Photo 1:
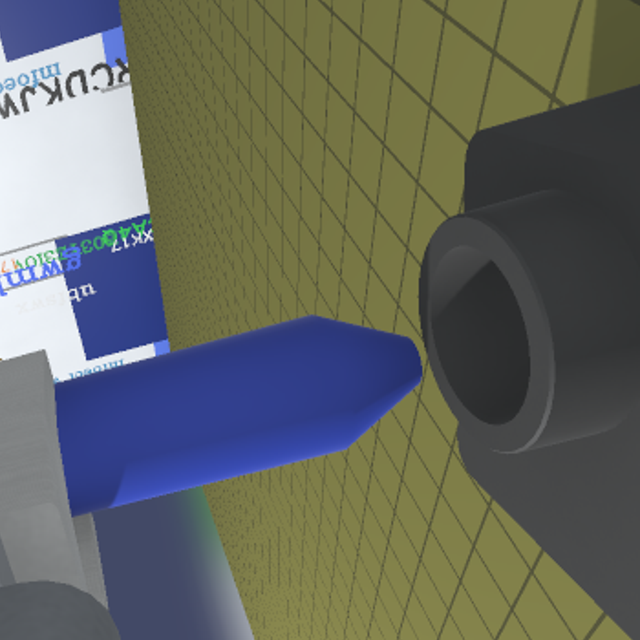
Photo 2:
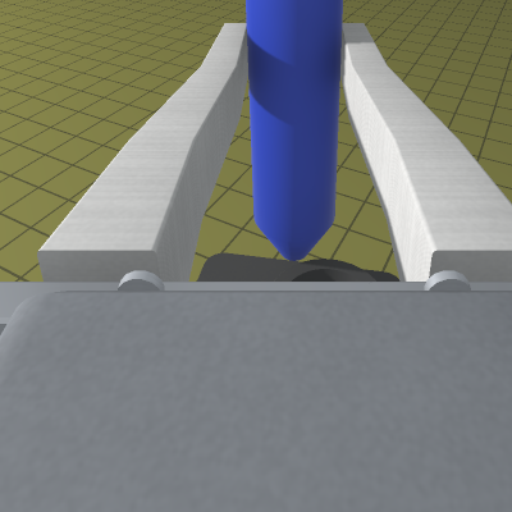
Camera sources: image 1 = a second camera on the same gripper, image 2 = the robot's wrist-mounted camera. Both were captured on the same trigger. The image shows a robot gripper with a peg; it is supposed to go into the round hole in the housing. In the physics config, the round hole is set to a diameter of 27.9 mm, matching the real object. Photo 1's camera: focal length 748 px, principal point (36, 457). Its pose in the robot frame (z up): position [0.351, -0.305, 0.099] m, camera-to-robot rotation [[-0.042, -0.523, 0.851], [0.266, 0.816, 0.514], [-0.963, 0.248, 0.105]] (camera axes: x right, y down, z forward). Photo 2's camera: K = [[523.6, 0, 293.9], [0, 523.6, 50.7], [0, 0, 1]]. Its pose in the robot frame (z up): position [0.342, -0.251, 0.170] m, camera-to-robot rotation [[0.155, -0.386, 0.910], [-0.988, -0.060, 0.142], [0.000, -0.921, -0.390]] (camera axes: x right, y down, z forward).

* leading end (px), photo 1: (410, 360)
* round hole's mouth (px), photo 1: (474, 337)
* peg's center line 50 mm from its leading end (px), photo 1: (143, 429)
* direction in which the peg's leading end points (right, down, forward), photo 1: [0.96, -0.25, -0.11]
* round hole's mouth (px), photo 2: (327, 305)
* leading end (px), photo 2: (294, 250)
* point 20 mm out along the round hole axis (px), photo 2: (328, 253)
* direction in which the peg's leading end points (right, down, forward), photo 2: [0.00, 0.92, 0.39]
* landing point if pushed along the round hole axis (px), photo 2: (294, 252)
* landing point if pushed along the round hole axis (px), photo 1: (416, 359)

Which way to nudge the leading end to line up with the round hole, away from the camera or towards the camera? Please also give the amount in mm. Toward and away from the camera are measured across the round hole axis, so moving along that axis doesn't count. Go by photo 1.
towards, 22.8 mm

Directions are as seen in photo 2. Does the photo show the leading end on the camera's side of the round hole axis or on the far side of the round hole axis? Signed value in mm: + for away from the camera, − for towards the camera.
20.4
